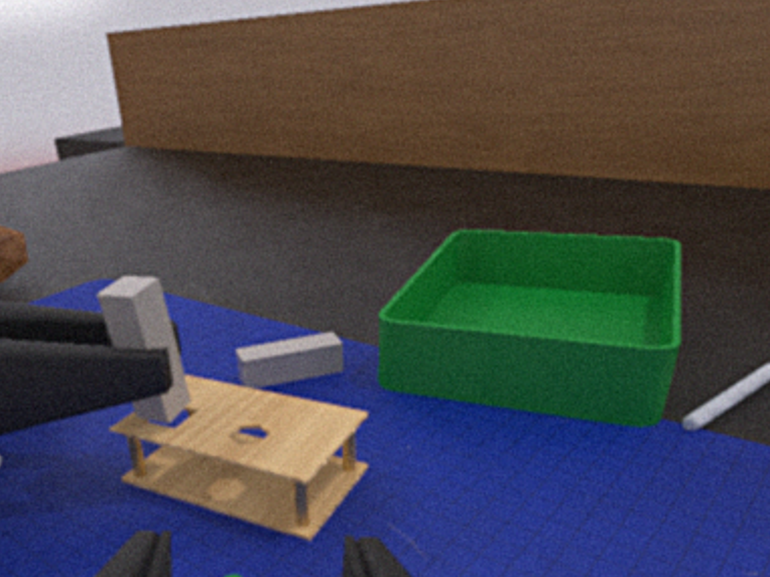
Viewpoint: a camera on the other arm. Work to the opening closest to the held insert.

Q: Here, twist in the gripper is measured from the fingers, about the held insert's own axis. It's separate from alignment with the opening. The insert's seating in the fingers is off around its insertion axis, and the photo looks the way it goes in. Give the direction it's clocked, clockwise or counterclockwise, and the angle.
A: clockwise, 28°

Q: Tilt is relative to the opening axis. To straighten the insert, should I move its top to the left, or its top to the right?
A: Top to the right

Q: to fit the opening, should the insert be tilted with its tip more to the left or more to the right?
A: left

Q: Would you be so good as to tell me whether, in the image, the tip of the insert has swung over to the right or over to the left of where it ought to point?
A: It has swung 5° over to the right.

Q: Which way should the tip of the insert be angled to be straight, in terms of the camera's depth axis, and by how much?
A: Toward the camera, 3°

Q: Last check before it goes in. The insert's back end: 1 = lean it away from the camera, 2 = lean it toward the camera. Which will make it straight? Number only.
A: 1

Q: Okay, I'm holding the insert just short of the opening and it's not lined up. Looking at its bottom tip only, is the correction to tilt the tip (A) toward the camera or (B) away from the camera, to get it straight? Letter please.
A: A

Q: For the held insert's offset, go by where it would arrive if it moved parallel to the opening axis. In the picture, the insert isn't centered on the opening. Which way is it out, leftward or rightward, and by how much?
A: Leftward, 2.2 mm

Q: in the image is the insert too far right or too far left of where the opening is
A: too far left
